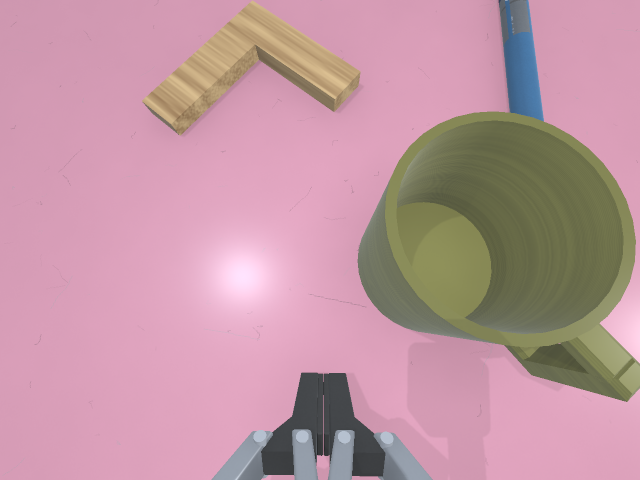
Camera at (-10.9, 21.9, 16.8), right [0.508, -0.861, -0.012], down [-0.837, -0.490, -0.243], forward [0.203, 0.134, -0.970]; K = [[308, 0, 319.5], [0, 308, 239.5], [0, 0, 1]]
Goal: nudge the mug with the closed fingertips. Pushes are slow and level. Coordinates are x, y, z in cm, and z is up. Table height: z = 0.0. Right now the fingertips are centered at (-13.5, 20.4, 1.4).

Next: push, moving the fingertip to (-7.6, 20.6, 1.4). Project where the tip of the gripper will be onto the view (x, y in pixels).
(378, 271)

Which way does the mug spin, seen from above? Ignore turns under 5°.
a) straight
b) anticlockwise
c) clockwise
c

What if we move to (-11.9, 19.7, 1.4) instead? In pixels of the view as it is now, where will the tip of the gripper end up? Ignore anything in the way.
(351, 360)
